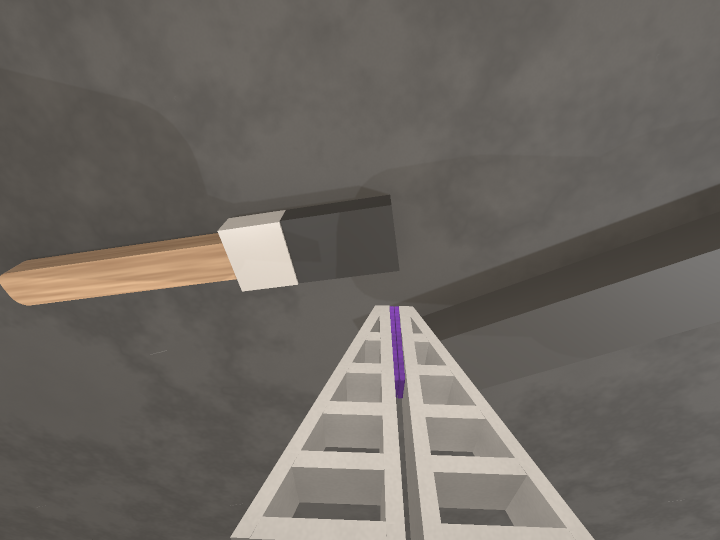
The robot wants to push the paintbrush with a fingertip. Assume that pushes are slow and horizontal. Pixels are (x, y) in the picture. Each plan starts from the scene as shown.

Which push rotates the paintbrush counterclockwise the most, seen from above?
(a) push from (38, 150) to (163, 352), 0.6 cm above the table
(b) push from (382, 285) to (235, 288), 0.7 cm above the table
(a)
